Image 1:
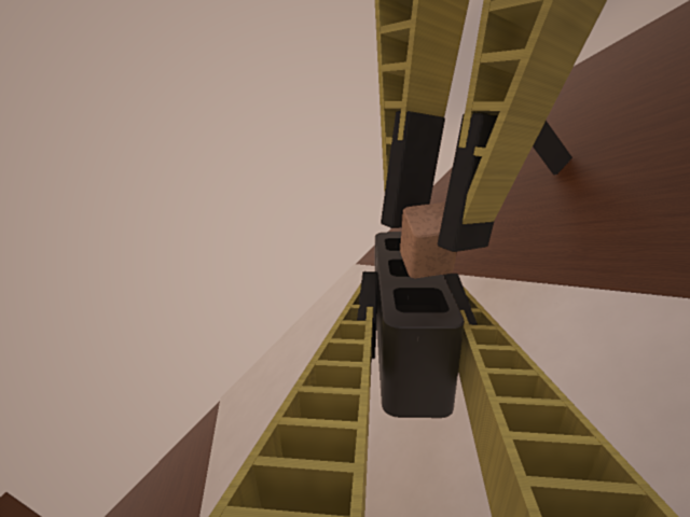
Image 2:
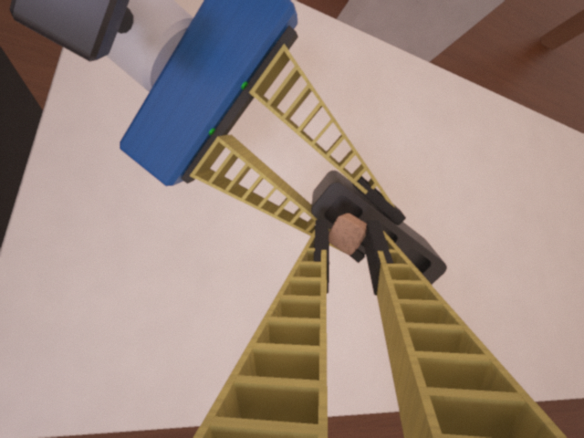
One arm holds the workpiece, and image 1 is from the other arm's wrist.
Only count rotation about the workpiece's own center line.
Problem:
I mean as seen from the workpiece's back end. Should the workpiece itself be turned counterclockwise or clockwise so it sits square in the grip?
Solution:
counterclockwise
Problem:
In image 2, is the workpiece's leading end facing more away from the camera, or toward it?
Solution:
away
